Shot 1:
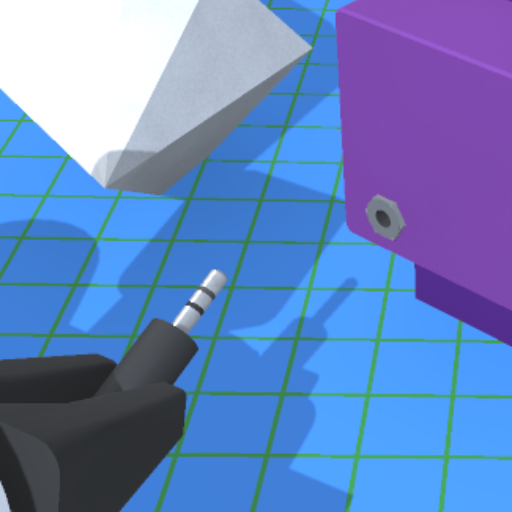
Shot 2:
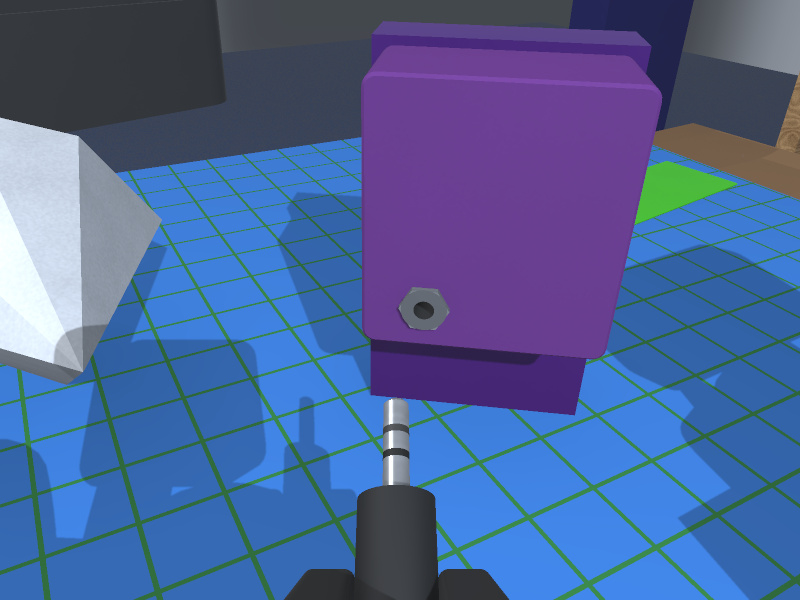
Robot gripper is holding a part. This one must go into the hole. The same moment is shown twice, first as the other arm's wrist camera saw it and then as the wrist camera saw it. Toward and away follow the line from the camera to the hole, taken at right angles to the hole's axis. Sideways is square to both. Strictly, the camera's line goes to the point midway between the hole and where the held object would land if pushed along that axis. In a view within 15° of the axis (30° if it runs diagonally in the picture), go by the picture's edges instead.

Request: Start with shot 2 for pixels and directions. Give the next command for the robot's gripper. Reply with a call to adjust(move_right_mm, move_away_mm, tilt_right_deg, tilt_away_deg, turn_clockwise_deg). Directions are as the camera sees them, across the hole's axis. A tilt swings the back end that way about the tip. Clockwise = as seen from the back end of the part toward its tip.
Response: adjust(1.8, 11.1, -10, -21, 0)
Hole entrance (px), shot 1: (383, 218)
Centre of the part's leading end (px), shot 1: (220, 273)
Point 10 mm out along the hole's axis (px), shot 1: (350, 241)
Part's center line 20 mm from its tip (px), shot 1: (154, 362)
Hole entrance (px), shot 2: (423, 310)
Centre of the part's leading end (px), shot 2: (396, 402)
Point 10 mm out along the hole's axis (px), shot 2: (418, 338)
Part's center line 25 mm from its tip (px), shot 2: (396, 591)
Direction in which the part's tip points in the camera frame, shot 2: [0.00, -0.80, 0.60]
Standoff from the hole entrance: 42.9 mm
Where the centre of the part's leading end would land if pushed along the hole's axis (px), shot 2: (423, 260)
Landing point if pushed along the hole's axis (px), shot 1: (379, 173)
